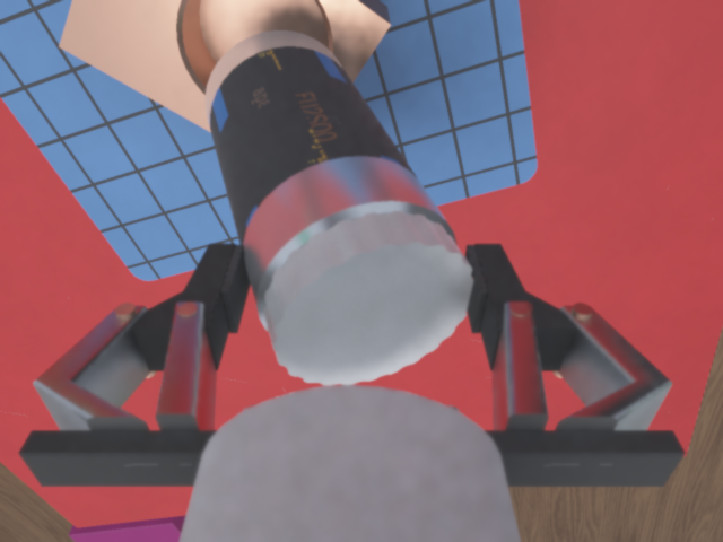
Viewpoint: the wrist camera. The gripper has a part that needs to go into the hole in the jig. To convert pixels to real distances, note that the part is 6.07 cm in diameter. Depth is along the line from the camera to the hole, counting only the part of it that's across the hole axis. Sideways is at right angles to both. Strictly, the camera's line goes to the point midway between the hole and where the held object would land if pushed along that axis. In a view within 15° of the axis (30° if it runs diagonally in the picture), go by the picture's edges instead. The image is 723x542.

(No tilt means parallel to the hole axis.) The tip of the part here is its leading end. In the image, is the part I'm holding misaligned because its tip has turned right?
No
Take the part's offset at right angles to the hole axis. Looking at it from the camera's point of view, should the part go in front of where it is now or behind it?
front
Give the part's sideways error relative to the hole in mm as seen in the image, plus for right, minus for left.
+17.7 mm
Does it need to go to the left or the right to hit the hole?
left
